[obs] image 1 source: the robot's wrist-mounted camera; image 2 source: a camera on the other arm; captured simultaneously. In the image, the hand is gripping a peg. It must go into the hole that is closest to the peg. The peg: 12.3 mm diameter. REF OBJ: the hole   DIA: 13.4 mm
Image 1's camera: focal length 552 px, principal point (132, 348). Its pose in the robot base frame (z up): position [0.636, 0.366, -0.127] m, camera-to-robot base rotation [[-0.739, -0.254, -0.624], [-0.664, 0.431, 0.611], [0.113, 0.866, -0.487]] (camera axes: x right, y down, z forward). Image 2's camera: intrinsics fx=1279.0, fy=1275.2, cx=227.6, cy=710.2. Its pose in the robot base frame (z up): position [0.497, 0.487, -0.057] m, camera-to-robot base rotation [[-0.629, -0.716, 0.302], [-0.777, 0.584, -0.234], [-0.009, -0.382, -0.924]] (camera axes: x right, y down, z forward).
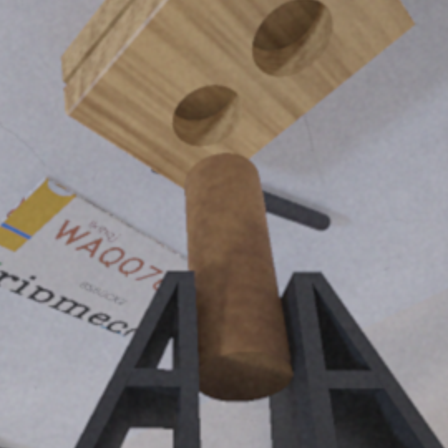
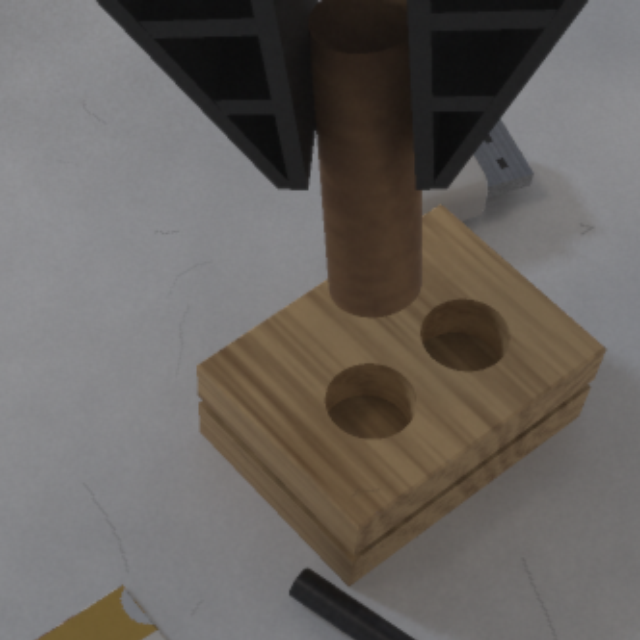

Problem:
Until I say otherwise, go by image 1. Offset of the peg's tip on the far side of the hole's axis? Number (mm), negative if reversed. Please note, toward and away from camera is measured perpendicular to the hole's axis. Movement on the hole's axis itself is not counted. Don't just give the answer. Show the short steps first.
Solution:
Image 1: leading end at (221, 185), hole at (207, 117)
Image 2: leading end at (375, 283), hole at (370, 400)
Let g be the gap along the axis, d the offset away from image 1's camera, and s the offset to the right in image 1
s ≈ -0.6 mm
In image 1 it looks 10.5 mm out along the axis: 0.65 g + 0.76 d = 10.5
In image 2 it looks 14.9 mm out along the axis: 0.59 g - 0.76 d + 0.27 s = 14.9
Solving: g = 20.6 mm, d = -3.8 mm
So: -3.8
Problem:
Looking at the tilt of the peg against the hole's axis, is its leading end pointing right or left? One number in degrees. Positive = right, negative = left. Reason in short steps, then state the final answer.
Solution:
Leading end at (221, 185)
30 mm back along its center line: (237, 333)
If it were straight, that would be at (264, 343)
The difference has a component of 22.5 px left
At about 7.6 px/mm, that's 22.5 / 7.6 = 3.0 mm
Its tail end leans asin(3.0 / 30) = 6° that way, so its leading end points right
So: +6
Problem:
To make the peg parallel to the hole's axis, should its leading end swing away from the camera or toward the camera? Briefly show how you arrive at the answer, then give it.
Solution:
If it were straight, the peg would be seen about 47° from end-on
It's seen about 39° from end-on
Its tail end leans 47 - 39 = 8° toward the camera, so its leading end points away from the camera
So: Toward
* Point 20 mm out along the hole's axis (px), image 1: (228, 195)
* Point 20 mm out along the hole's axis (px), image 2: (385, 308)
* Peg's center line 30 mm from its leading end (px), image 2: (367, 77)
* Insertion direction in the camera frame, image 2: [0.01, 0.38, 0.92]
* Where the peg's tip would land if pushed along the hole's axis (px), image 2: (361, 381)
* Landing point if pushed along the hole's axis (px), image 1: (199, 102)
